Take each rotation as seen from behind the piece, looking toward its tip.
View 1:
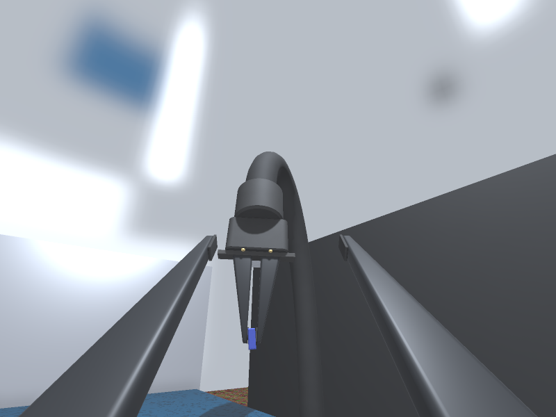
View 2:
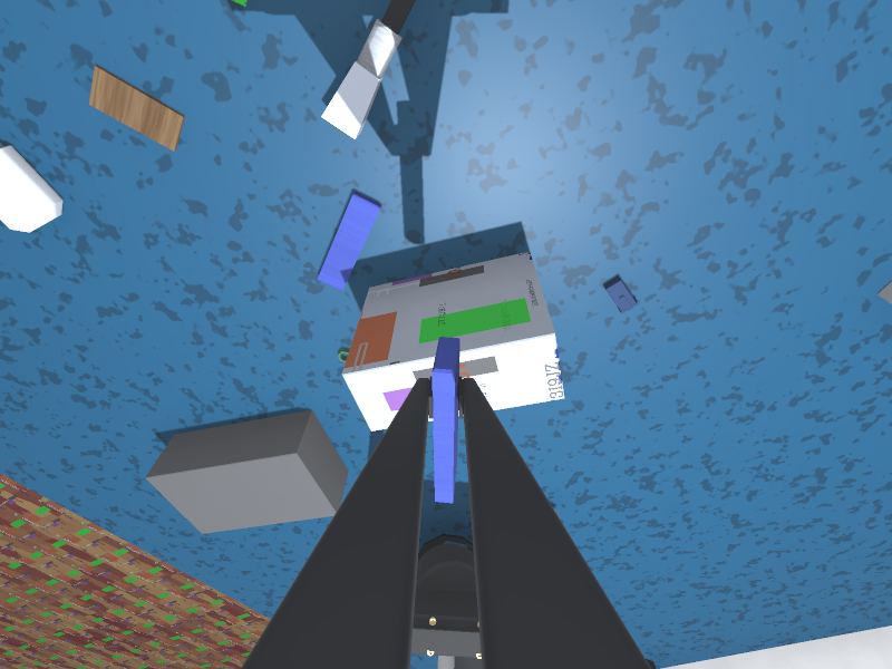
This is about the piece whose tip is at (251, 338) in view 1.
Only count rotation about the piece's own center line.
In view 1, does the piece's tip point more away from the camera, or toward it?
toward
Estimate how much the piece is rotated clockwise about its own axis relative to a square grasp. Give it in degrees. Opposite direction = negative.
6
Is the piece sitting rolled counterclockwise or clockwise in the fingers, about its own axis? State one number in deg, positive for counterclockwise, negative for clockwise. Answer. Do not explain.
-6
